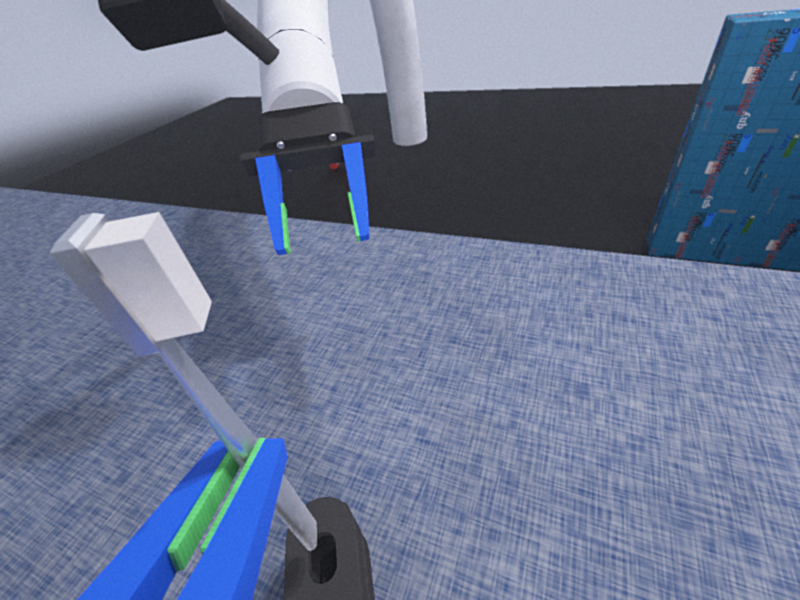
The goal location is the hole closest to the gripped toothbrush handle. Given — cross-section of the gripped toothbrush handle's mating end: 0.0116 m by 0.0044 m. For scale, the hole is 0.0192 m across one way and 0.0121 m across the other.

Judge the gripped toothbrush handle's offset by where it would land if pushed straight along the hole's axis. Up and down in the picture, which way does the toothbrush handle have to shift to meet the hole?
Down
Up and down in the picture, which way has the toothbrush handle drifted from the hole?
Up
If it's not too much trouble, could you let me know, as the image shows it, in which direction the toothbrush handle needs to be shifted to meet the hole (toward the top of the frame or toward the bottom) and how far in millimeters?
Toward the bottom of the frame, 3 mm
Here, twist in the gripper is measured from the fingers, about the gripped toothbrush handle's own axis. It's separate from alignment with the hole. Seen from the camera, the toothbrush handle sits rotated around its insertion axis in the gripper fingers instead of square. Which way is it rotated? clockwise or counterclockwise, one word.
counterclockwise
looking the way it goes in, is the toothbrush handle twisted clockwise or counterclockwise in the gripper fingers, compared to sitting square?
counterclockwise
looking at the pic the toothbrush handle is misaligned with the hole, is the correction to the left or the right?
to the right
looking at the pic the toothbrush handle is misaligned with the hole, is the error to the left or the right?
to the left
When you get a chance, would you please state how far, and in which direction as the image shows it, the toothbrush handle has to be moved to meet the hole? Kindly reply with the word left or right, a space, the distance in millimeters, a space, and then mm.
right 1 mm
